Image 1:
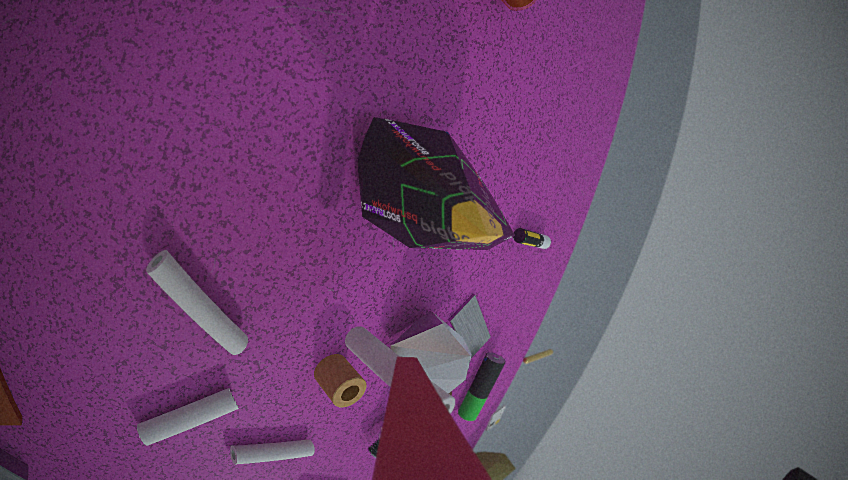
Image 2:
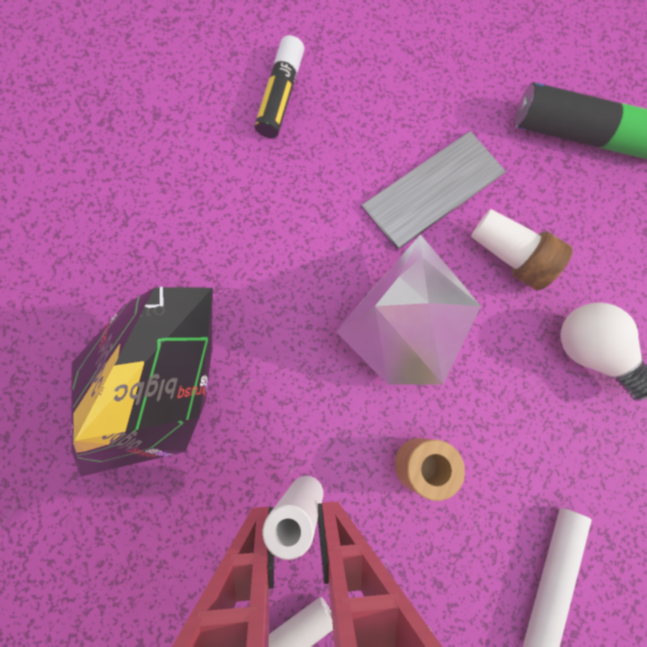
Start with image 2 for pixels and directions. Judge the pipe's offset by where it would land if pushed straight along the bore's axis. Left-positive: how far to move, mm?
-43.4 mm
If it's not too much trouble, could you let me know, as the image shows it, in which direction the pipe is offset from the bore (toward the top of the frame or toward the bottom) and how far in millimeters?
Toward the bottom of the frame, 5.6 mm
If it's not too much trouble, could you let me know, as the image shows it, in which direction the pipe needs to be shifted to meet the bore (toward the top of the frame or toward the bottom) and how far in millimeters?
Toward the top of the frame, 5.6 mm
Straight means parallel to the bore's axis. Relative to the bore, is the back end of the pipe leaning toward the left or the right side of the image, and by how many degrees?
Toward the left side, 6 degrees
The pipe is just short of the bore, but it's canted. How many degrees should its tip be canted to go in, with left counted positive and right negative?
+6°
